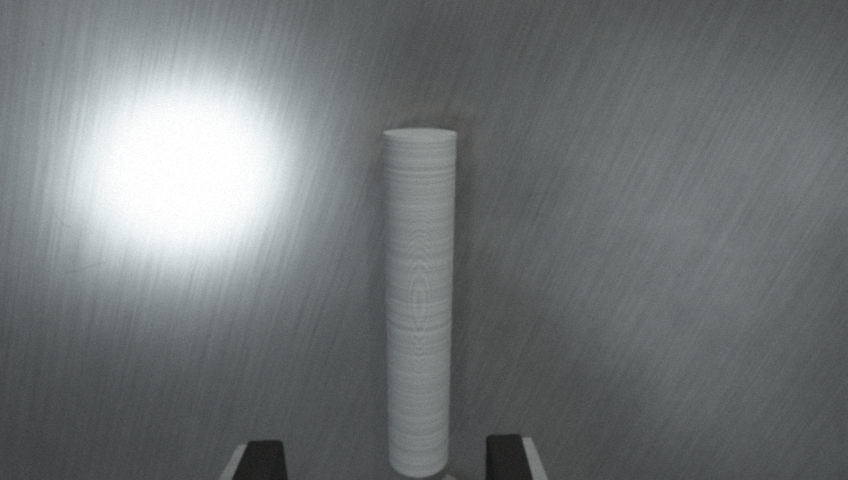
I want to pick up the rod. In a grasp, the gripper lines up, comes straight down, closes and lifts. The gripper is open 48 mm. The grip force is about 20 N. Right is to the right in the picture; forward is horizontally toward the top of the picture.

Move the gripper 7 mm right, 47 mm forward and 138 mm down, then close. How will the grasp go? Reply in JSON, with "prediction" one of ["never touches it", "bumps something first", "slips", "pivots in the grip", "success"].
{"prediction": "success"}
